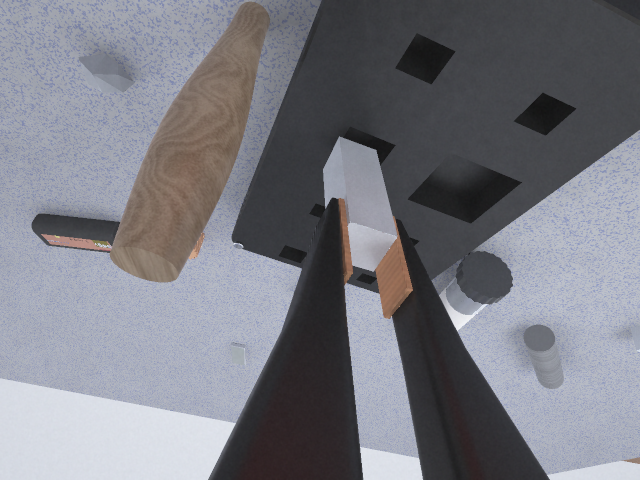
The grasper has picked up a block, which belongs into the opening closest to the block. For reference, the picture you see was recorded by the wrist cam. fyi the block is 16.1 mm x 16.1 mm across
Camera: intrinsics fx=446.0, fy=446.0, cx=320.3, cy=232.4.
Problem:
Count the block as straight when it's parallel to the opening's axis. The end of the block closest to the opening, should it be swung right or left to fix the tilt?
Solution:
It should be swung right.
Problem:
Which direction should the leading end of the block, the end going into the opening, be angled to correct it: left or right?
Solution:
right
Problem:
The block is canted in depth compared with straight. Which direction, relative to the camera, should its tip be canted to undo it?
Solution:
Toward the camera
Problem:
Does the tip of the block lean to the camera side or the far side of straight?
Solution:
It leans to the far side, by 16°.
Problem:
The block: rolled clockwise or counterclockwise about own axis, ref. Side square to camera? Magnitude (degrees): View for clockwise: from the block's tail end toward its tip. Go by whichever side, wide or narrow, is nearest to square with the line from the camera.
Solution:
Clockwise, 32 degrees
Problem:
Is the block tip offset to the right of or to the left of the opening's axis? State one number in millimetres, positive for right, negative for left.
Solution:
-4.7
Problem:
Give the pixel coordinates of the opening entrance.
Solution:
(362, 151)
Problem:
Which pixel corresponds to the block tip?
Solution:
(349, 159)
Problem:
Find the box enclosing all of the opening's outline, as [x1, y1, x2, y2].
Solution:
[331, 126, 395, 174]
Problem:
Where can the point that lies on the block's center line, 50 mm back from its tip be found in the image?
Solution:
(361, 241)
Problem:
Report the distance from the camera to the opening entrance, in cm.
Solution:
18.5 cm
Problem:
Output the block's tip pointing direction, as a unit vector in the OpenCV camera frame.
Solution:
[-0.03, -0.64, 0.77]
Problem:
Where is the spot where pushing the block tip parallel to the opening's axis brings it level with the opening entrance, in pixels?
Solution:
(350, 151)
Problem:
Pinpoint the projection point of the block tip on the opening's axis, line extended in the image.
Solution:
(361, 160)
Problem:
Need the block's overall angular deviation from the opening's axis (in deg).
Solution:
19 degrees
